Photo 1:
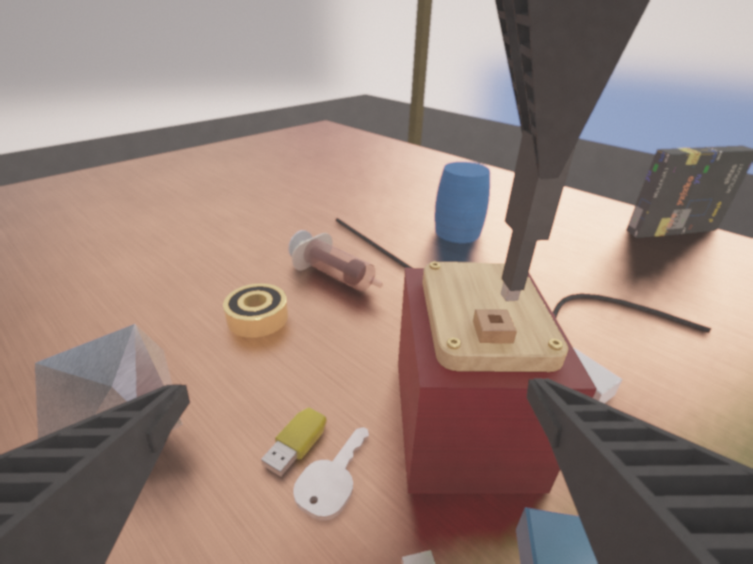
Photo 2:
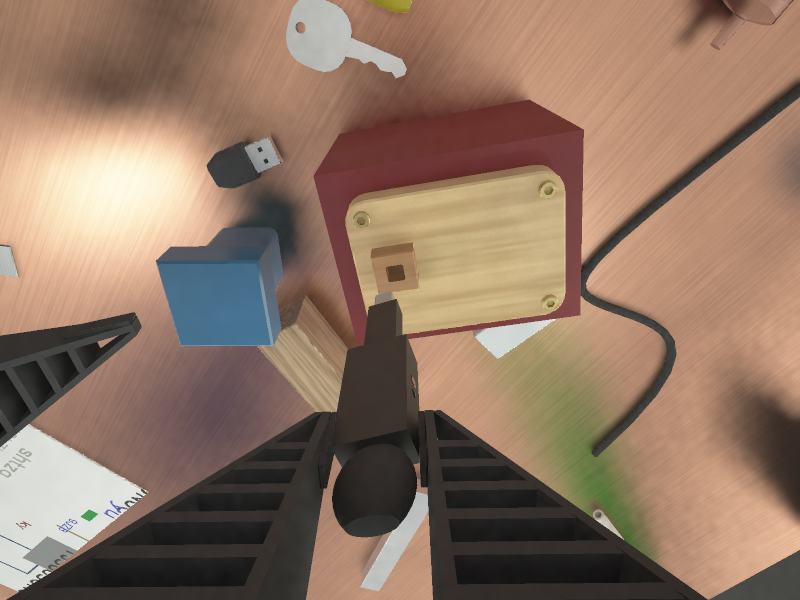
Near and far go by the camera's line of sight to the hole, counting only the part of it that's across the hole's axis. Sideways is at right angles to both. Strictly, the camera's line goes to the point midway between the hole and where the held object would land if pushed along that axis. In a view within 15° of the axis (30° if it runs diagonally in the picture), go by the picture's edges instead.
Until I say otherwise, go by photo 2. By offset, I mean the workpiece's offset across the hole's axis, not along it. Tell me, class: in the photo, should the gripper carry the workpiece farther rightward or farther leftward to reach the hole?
It should carry it farther rightward.
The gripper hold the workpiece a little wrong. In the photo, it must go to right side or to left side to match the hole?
Right side
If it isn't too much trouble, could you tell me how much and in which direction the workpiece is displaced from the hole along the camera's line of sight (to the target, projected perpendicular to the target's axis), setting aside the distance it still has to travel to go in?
2.6 mm away from the camera
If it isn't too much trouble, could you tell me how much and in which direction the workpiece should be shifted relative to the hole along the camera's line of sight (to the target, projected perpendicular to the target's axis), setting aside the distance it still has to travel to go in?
2.6 mm toward the camera
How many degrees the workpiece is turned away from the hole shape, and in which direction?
8° counterclockwise
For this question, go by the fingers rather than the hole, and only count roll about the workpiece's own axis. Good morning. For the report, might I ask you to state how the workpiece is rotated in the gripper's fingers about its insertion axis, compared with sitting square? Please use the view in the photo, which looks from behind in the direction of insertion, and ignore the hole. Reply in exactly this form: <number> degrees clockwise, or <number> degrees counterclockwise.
17 degrees counterclockwise
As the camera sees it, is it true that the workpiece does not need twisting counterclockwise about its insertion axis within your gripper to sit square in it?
Yes
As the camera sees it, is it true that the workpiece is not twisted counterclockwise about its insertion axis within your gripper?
No
